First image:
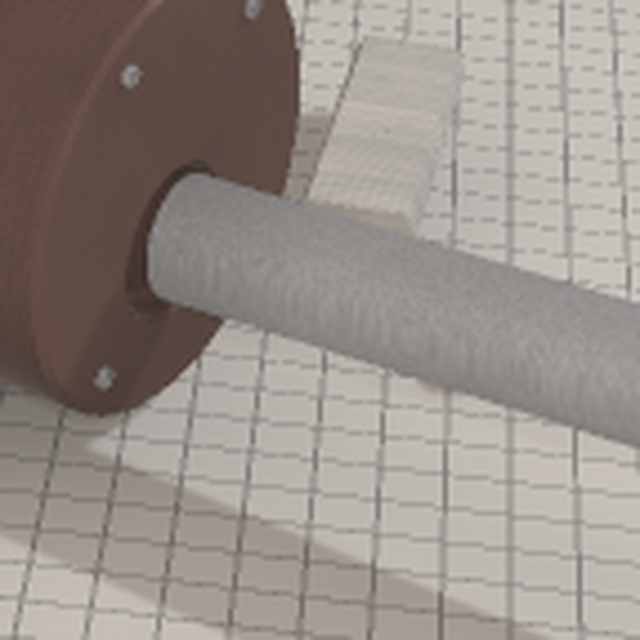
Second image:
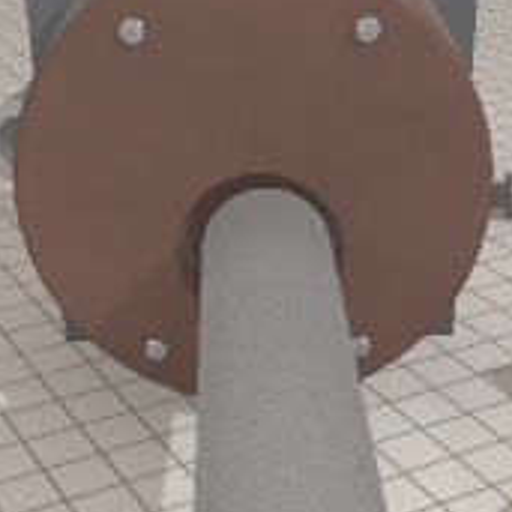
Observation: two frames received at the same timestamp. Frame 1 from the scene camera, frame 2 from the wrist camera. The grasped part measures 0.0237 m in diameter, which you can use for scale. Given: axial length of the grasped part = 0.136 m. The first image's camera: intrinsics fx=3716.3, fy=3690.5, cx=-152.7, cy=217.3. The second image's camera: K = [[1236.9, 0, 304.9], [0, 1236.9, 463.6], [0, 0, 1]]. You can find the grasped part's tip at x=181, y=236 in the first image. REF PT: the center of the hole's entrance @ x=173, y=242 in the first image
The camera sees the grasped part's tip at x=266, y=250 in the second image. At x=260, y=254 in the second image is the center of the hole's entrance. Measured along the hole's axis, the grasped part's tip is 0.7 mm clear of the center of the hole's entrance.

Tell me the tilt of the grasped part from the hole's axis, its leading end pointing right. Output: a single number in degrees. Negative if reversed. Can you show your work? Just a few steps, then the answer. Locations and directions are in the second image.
Leading end at x=266, y=250
50 mm back along its center line: x=277, y=372
If it were straight, that would be at x=267, y=383
The difference has a component of 9.6 px right
At about 6.63 px/mm, that's 9.6 / 6.63 = 1.4 mm
Its tail end leans asin(1.4 / 50) = 2° that way, so its leading end points left
=> -2
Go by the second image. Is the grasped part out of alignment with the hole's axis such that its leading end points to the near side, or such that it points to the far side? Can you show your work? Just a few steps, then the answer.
If it were straight, the grasped part would be seen about 23° from end-on
It's seen about 21° from end-on
Its tail end leans 23 - 21 = 2° to the near side, so its leading end points to the far side
=> Far side
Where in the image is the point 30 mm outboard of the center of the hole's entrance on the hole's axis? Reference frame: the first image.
x=316, y=294
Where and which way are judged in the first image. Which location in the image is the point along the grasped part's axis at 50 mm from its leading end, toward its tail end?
x=428, y=311
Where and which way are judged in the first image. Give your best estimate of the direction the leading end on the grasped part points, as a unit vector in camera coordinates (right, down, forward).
[-0.81, -0.26, 0.52]
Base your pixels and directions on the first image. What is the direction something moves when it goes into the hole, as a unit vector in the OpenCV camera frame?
[-0.79, -0.31, 0.52]
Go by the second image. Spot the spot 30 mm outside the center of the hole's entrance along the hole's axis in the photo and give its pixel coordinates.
x=259, y=327
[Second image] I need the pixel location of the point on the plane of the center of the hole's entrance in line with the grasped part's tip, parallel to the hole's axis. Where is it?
x=266, y=248
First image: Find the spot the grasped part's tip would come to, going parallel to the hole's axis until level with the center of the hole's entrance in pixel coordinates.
x=177, y=234
